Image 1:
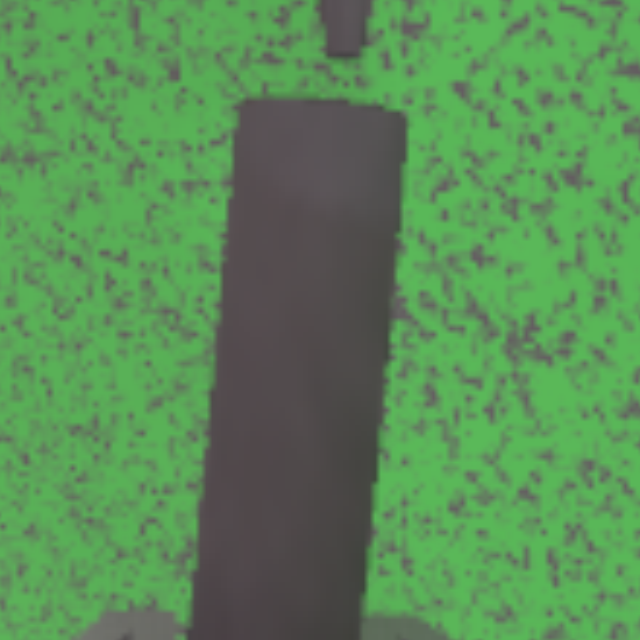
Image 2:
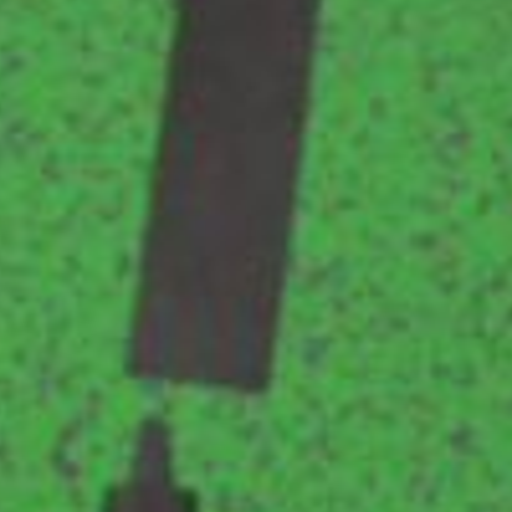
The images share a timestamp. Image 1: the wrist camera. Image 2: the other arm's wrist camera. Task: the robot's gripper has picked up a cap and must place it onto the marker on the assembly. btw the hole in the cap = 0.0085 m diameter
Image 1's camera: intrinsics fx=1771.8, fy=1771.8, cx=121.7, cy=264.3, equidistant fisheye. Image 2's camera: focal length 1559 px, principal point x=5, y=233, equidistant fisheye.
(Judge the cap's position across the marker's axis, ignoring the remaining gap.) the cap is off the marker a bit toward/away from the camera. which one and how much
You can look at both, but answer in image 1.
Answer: away, 3 mm
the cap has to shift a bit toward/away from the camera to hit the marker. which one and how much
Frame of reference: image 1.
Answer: toward, 3 mm
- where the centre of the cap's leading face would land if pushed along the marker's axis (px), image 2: x=194, y=422
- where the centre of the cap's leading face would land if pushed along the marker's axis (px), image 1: x=323, y=67
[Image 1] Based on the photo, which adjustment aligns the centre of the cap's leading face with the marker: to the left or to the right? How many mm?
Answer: right, 1 mm
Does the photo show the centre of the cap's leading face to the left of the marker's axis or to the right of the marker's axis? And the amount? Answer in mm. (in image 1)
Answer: left, 1 mm
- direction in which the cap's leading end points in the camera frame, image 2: [-0.15, 0.98, -0.08]
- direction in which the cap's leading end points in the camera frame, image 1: [0.09, -1.00, 0.03]
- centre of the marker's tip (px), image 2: x=154, y=421
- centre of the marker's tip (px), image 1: x=345, y=57
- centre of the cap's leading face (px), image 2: x=195, y=385
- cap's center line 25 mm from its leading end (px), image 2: x=240, y=65
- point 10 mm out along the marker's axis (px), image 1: x=344, y=210
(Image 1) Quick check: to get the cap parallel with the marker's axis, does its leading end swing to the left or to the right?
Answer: left
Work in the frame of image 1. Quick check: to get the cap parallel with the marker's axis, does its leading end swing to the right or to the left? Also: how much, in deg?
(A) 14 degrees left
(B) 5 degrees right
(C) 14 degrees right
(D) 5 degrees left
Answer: D
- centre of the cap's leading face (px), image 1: x=323, y=108
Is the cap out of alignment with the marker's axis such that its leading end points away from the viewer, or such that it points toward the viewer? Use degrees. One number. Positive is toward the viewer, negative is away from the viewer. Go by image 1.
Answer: 4
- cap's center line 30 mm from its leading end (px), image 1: x=281, y=560
